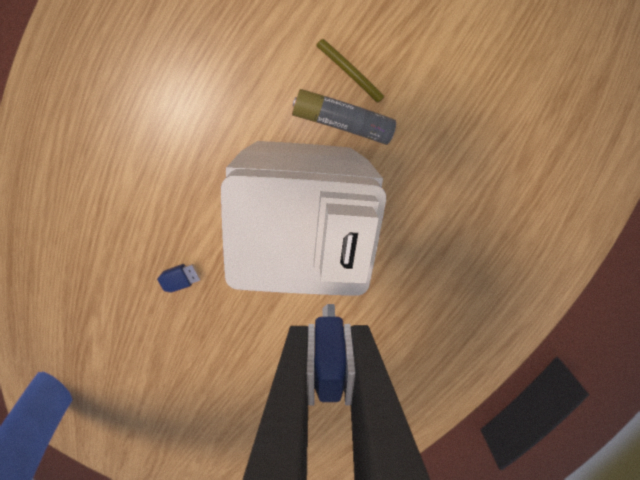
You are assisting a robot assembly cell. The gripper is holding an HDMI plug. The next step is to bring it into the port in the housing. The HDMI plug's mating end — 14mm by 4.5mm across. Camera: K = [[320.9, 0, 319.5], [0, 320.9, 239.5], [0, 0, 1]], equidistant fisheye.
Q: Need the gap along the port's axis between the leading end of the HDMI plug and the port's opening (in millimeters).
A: 2
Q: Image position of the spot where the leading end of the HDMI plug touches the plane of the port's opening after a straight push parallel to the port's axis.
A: (327, 314)
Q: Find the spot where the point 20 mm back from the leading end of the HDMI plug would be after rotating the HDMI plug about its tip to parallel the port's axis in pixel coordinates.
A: (332, 355)
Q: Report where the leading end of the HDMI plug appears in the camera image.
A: (328, 317)
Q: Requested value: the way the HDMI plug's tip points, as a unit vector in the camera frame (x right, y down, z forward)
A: [0.00, -0.47, 0.88]
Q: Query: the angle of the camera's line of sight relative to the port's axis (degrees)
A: 30
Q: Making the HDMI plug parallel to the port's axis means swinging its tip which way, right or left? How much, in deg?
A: 3° left
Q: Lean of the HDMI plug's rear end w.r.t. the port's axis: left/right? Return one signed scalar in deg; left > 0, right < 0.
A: 3
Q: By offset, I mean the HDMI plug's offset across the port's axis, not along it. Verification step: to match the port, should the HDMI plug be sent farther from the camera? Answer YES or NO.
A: NO
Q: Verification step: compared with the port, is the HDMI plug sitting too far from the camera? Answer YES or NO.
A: YES
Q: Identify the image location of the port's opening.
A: (348, 251)
